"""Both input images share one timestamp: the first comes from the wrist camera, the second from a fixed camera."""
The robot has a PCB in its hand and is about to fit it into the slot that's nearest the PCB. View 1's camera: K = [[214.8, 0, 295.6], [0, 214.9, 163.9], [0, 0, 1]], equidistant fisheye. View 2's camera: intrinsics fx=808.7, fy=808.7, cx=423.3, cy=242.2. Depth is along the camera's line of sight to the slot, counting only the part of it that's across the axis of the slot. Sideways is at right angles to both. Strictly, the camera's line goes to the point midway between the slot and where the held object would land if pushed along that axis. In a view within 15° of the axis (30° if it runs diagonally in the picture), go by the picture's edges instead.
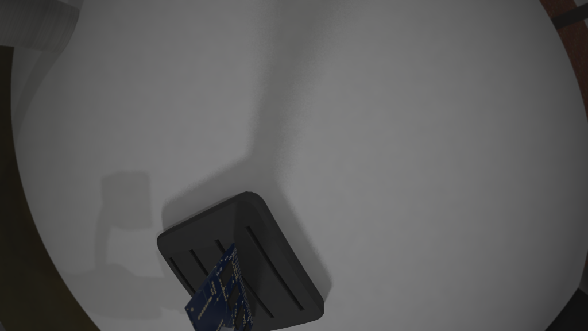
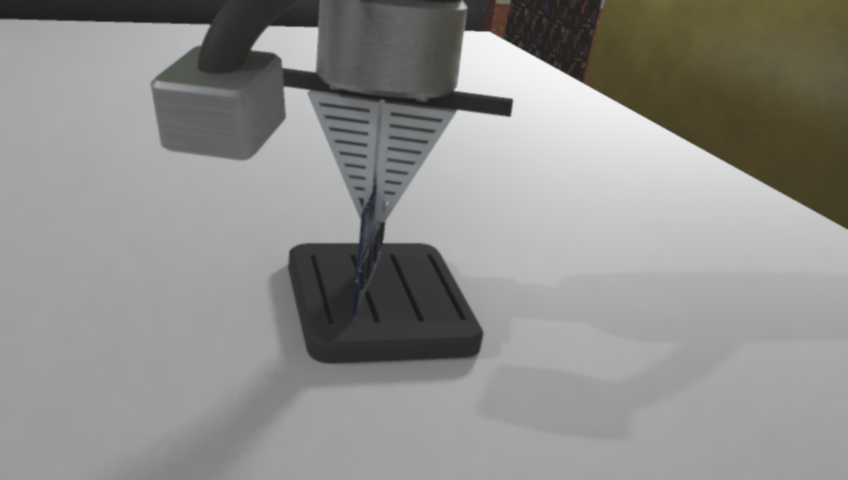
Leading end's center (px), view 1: (243, 288)
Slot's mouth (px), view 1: (245, 283)
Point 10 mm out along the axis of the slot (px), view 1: (239, 295)
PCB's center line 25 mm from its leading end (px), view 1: (228, 320)
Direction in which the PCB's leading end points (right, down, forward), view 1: [0.06, -0.12, 0.99]
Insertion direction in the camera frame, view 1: [0.09, -0.13, 0.99]
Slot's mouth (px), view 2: (364, 286)
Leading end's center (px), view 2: (368, 281)
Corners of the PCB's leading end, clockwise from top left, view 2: (378, 252), (381, 253), (357, 313), (353, 313)
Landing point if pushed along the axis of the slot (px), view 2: (368, 284)
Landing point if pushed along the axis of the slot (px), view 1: (244, 286)
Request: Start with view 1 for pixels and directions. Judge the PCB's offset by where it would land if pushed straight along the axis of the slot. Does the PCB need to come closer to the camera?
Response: Yes.
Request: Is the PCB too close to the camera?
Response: No.
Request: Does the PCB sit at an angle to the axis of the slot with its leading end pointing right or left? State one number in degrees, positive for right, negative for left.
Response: -1
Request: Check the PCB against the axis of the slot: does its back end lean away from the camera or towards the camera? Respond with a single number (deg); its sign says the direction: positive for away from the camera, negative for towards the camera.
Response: -1
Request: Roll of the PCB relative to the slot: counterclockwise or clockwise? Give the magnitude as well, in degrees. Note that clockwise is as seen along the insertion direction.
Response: Clockwise, 23°
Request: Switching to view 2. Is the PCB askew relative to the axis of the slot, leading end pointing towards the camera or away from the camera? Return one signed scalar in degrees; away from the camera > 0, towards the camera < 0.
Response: 0
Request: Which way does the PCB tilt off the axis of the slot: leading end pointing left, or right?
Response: Right
